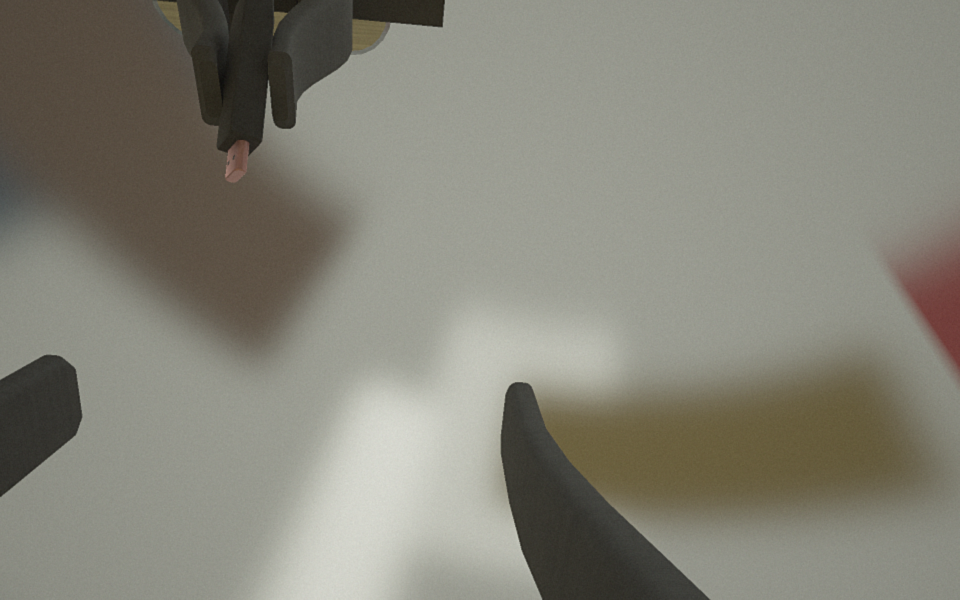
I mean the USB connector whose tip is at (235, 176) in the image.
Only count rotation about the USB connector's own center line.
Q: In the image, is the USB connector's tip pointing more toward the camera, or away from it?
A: toward

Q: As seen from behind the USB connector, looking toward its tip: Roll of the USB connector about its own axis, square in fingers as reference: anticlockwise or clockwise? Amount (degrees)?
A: anticlockwise, 26 deg
